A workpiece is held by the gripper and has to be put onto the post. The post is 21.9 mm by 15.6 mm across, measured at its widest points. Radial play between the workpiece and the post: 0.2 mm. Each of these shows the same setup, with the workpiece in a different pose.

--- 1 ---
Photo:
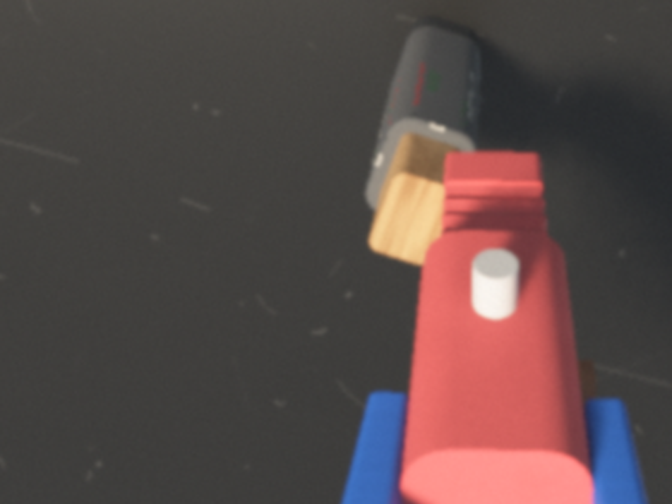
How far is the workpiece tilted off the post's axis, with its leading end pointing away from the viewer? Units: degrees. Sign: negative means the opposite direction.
-1.3
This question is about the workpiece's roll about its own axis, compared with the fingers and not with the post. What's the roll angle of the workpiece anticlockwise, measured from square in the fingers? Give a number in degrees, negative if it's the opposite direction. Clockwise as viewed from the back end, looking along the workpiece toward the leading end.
0.0
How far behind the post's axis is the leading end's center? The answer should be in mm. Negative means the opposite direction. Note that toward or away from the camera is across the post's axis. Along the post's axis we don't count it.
-6
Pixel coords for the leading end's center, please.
(492, 203)
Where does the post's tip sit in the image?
(414, 220)
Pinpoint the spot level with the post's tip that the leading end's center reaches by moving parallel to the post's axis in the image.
(492, 202)

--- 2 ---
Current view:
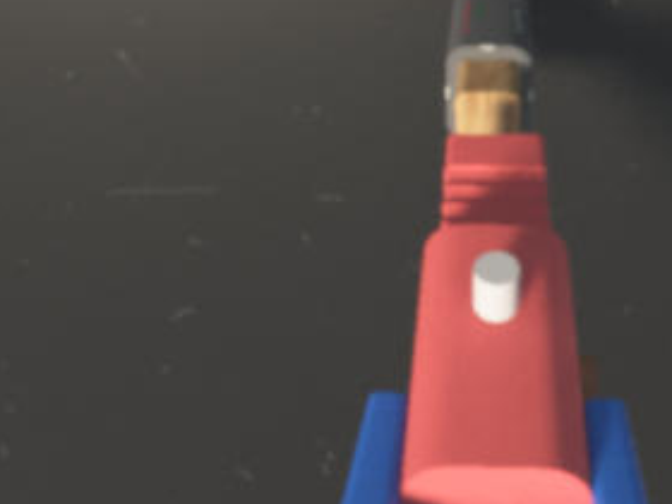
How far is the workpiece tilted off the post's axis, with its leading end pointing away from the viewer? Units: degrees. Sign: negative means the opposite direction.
-5.2
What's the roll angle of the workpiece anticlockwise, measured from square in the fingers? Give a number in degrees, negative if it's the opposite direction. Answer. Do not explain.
0.0
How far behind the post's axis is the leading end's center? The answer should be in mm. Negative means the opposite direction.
0
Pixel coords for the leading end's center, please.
(495, 182)
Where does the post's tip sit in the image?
(487, 132)
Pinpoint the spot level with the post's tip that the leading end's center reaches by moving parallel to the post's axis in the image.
(496, 133)

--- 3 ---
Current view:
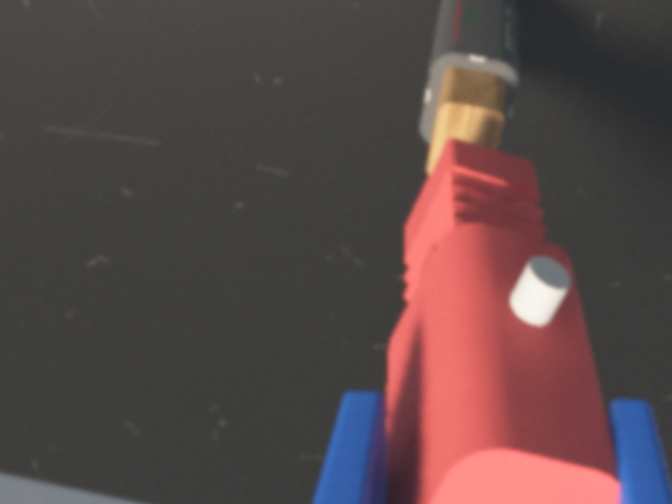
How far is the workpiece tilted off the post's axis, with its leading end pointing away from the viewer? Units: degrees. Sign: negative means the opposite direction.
-0.5
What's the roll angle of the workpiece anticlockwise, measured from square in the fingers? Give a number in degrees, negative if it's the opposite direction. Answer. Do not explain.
-22.6
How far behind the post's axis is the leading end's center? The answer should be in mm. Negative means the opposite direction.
2
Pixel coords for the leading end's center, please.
(469, 196)
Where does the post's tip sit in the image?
(465, 145)
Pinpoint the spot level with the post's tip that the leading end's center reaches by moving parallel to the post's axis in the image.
(471, 152)

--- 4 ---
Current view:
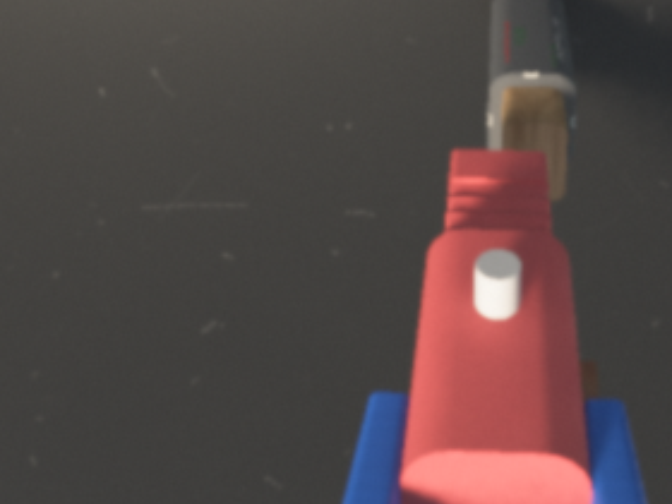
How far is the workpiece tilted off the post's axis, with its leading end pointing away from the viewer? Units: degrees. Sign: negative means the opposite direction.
0.0
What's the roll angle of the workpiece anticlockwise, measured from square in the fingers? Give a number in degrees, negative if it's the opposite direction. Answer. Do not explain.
0.0
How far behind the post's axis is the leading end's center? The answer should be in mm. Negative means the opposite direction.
-2
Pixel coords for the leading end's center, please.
(498, 200)
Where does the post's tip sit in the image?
(533, 162)
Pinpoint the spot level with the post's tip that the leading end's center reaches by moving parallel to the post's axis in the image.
(499, 154)

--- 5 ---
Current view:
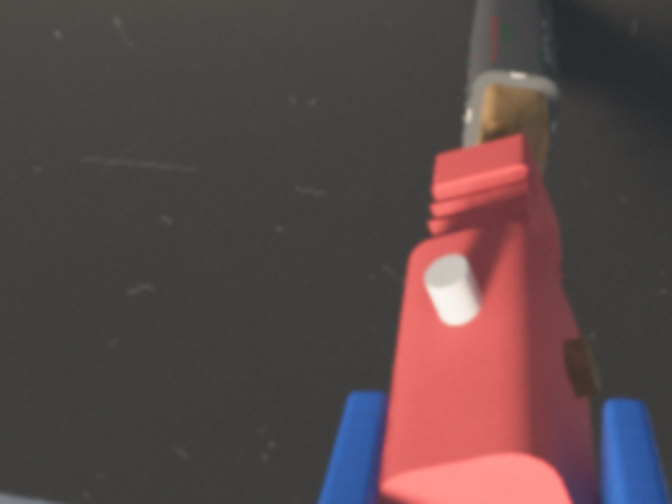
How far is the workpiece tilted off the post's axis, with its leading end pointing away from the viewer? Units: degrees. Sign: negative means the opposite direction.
-1.7
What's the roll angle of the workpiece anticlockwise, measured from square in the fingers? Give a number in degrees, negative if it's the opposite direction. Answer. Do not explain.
18.2
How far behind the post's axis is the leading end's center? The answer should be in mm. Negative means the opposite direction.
-2
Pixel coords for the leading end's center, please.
(498, 192)
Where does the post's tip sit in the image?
(511, 165)
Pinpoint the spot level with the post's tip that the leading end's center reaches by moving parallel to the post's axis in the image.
(499, 159)

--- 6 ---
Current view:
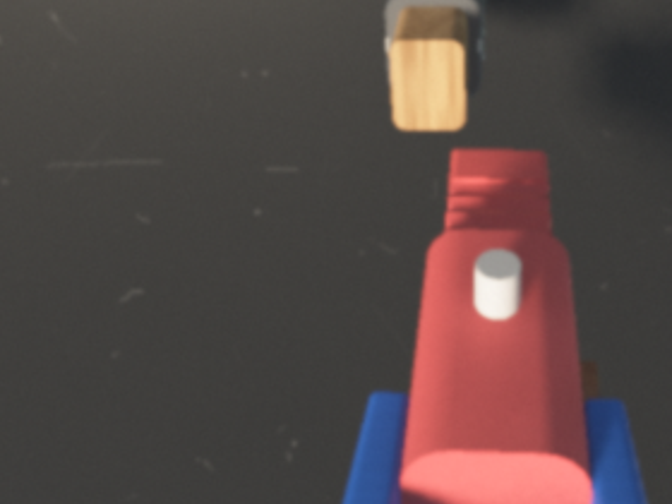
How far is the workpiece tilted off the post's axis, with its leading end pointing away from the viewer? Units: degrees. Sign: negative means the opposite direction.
0.0
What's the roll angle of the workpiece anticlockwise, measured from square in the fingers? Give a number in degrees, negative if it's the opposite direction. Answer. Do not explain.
0.0
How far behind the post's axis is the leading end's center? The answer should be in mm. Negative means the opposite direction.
25
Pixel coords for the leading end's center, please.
(498, 200)
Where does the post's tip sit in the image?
(427, 85)
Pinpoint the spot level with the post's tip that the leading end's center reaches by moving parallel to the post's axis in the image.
(499, 189)

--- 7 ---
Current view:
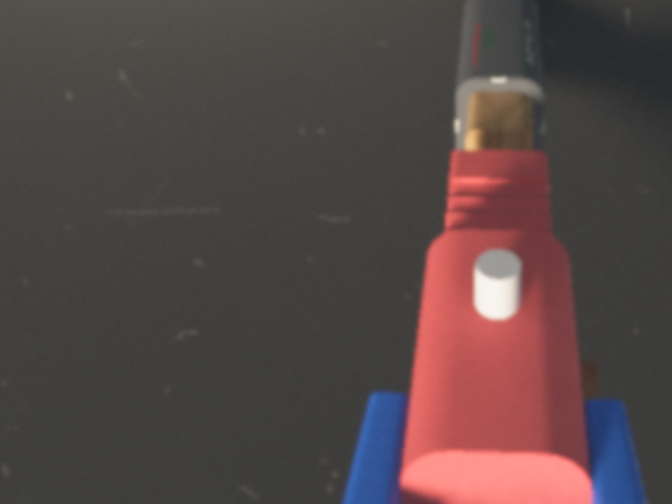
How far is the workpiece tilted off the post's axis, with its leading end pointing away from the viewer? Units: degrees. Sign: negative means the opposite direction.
0.0
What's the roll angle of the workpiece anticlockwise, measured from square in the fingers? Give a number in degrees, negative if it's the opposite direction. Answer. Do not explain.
0.0
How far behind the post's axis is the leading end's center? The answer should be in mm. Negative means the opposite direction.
0
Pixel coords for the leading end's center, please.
(498, 200)
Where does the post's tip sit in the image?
(499, 170)
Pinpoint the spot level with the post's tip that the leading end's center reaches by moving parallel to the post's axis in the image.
(499, 170)

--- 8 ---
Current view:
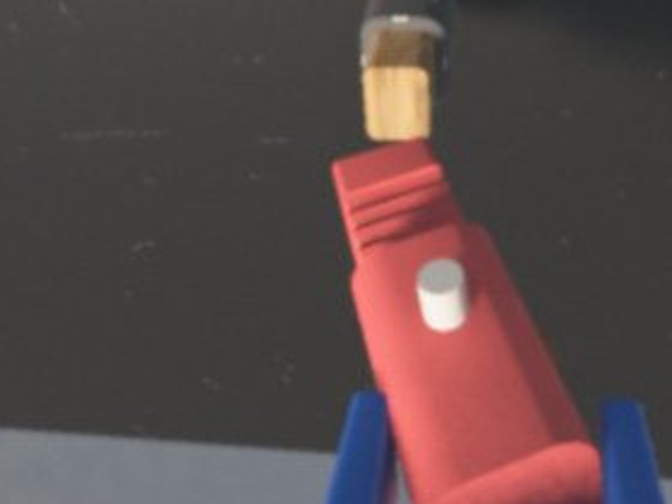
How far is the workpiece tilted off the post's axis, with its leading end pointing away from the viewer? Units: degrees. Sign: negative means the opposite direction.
6.3
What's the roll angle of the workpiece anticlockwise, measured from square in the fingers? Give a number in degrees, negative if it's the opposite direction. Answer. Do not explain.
7.1
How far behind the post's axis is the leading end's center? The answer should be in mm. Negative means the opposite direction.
1
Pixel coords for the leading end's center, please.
(389, 195)
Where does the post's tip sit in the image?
(396, 104)
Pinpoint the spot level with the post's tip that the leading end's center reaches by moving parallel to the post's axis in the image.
(404, 107)
